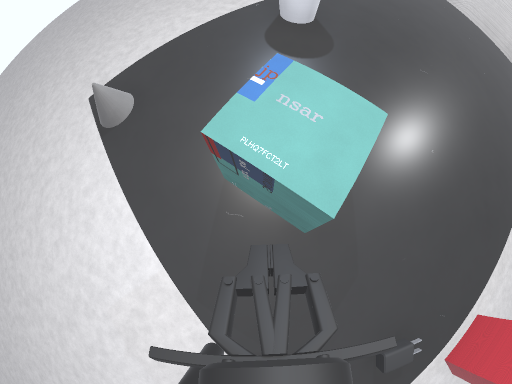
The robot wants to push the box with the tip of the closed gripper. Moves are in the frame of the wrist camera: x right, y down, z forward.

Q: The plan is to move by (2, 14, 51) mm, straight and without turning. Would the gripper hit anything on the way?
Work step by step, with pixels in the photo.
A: Path of the gripper's tip: (269, 249) to (268, 249)
Height above the table: 73 mm to 20 mm
Nothing is in the way.
Answer: No.

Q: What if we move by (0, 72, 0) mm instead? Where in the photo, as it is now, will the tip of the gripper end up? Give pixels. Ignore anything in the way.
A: (267, 347)
